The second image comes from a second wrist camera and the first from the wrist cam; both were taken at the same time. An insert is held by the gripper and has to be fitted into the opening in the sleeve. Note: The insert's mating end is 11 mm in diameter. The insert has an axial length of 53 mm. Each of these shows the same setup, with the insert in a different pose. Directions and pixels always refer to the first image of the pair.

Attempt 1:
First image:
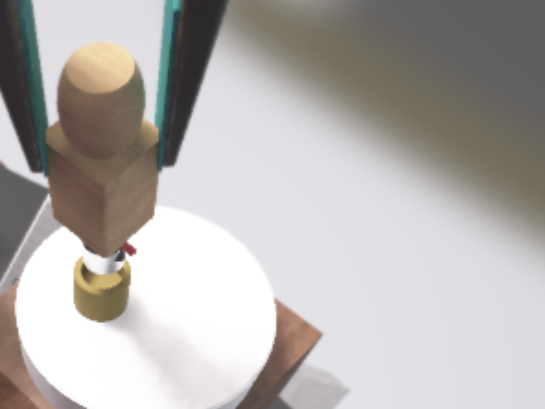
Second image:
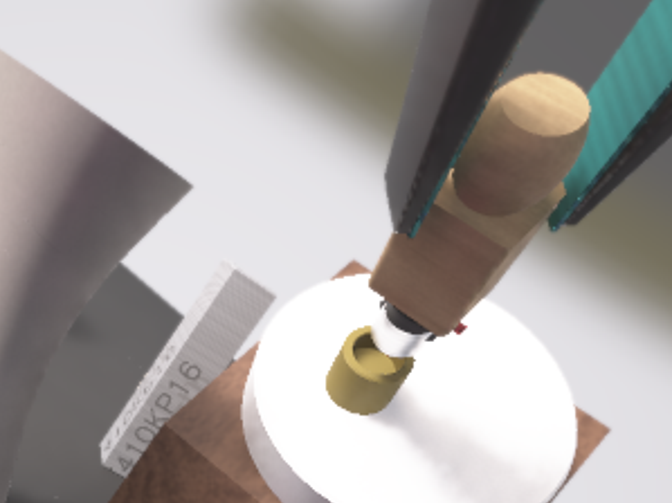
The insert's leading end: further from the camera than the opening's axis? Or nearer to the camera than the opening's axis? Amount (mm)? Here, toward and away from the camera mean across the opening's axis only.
Nearer, 2.4 mm
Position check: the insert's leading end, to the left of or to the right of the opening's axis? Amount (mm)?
Right, 0.2 mm
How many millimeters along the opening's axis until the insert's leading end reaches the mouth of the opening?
8.4 mm

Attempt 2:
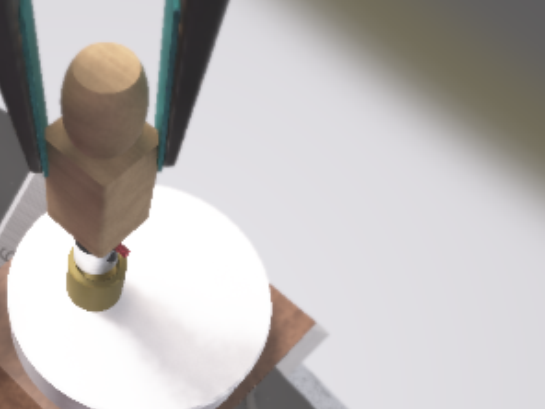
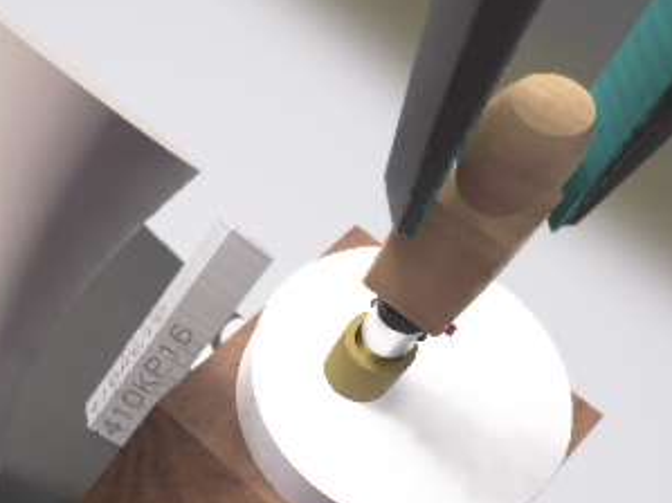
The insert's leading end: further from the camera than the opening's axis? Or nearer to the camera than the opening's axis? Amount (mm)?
Nearer, 1.3 mm
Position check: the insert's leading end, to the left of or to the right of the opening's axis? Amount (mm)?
Left, 0.7 mm
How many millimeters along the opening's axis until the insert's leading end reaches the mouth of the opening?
3.7 mm

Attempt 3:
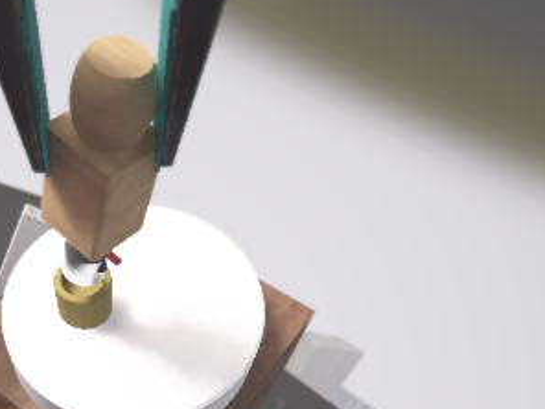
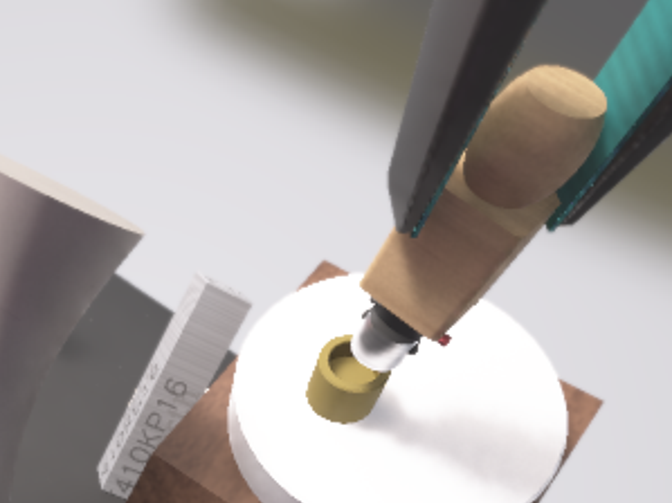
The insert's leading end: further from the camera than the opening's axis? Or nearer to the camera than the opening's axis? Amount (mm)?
Nearer, 4.3 mm
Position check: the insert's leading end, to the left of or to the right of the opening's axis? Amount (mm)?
Right, 0.6 mm
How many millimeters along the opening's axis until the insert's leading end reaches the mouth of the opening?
9.0 mm

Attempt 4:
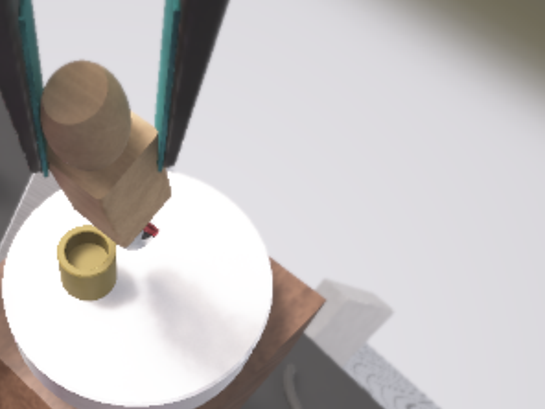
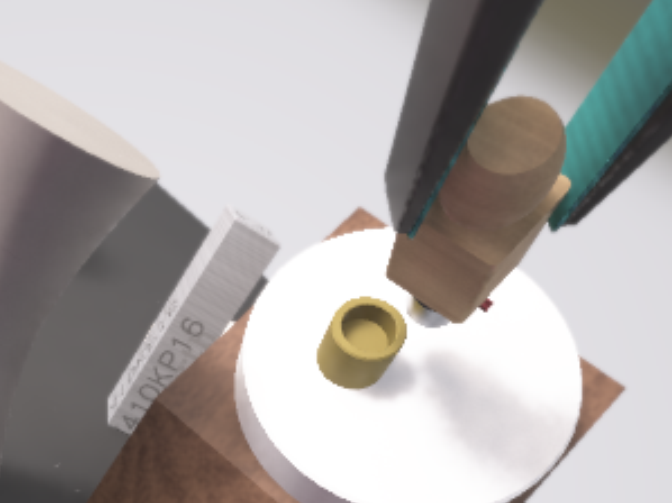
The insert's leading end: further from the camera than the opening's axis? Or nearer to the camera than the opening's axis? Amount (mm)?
Further, 3.1 mm
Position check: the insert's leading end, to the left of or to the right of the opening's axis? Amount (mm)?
Right, 12.2 mm
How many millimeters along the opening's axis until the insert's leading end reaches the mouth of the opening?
3.3 mm
